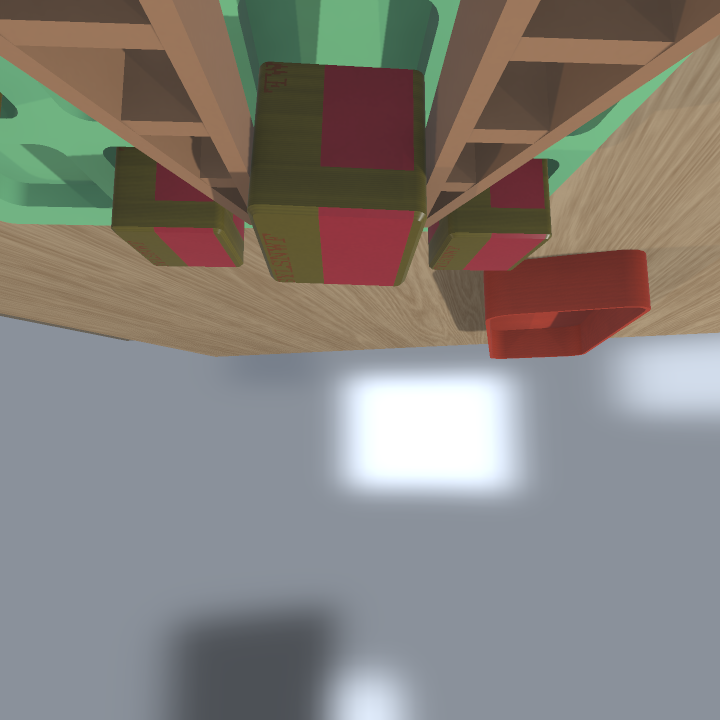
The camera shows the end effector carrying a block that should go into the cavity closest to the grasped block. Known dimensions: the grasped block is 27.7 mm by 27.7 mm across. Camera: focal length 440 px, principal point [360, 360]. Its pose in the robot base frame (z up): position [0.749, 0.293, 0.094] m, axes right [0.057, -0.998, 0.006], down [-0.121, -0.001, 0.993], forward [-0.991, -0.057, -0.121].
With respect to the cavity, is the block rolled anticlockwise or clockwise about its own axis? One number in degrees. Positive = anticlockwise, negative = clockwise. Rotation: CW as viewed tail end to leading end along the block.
0.7

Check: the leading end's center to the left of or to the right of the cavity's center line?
right

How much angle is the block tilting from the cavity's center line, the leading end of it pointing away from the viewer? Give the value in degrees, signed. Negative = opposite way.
6.3

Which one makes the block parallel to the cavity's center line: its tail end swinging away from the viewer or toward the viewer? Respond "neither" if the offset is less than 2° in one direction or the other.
away

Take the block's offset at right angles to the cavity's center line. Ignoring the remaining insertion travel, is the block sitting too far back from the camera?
Yes.

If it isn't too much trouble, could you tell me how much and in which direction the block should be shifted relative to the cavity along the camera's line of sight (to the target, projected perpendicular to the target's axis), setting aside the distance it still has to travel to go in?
1.4 mm toward the camera

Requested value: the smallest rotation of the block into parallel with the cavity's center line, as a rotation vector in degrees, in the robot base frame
[2, -6, 0]

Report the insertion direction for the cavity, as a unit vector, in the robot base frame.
[0.00, 0.00, -1.00]

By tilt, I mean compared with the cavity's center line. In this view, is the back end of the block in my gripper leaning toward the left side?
Yes

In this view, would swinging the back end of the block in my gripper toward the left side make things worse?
Yes
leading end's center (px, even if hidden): [342, 124]
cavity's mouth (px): [338, 73]
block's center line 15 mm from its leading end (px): [339, 192]
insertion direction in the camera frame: [-0.01, -0.99, 0.12]
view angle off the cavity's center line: 50.1°
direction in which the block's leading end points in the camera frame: [0.02, -0.97, 0.23]
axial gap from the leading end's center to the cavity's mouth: 9.5 mm
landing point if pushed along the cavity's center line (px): [342, 79]
